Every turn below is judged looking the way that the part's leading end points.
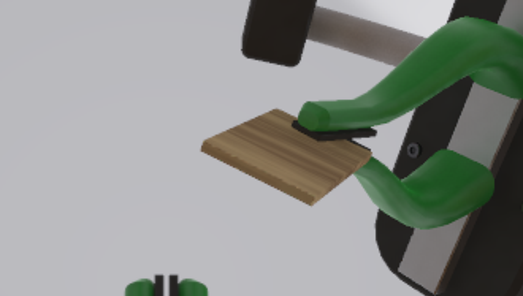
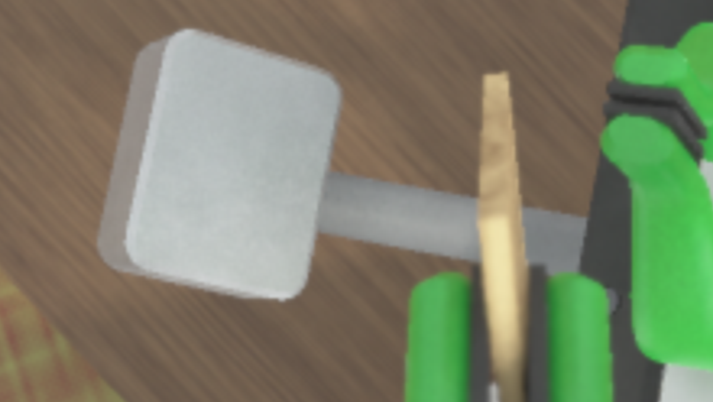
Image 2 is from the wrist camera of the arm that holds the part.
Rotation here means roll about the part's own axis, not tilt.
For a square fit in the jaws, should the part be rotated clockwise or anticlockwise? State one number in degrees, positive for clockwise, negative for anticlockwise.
+5
